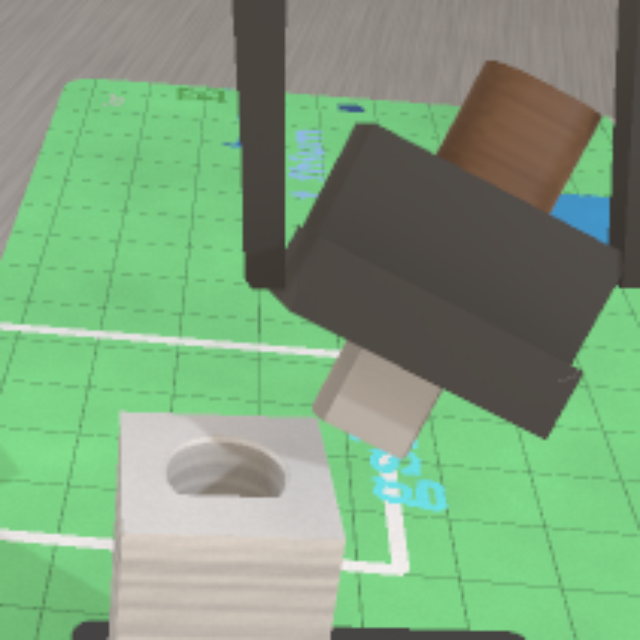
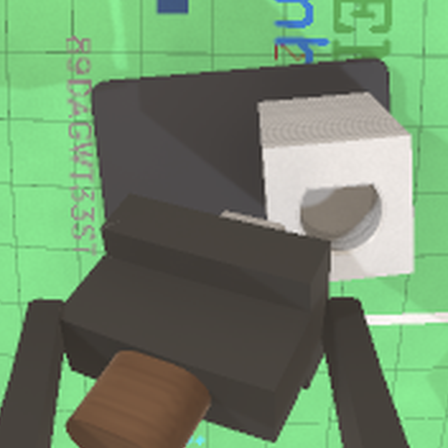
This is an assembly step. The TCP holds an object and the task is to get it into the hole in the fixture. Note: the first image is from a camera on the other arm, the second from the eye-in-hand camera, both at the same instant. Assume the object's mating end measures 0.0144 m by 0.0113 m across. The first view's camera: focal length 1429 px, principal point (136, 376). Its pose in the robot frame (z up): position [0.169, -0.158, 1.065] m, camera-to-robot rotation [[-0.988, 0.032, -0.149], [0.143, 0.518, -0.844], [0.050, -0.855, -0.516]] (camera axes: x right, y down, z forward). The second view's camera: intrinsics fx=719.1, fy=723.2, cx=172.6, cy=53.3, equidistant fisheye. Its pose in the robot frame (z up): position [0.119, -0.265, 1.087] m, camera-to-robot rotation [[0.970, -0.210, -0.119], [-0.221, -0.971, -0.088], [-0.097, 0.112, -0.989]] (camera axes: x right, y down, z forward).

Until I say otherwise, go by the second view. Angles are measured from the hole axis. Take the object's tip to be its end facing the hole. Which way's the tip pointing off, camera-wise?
Toward the camera.

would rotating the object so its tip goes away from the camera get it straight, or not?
yes

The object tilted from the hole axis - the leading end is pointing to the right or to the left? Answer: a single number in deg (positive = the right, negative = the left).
27.2

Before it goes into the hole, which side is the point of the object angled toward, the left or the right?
It's angled toward the right.

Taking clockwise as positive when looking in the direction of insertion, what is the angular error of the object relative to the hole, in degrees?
5.6°

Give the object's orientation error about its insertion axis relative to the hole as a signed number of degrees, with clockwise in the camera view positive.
5.6°

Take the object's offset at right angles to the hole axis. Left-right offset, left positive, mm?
17 mm

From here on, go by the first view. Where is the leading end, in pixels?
(357, 434)

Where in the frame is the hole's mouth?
(226, 471)

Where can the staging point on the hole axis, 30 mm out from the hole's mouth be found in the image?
(246, 276)

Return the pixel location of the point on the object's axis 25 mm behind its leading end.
(446, 268)

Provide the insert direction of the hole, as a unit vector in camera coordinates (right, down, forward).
[-0.05, 0.86, 0.52]

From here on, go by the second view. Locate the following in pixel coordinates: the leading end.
(254, 233)

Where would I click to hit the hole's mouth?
(341, 213)

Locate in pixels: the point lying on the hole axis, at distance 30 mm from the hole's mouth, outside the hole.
(365, 275)

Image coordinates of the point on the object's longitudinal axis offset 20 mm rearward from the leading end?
(208, 307)

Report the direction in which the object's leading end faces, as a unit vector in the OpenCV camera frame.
[0.46, -0.45, 0.76]

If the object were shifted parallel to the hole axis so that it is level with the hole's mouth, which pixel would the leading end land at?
(254, 221)

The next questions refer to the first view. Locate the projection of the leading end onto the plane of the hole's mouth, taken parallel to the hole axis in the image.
(350, 475)
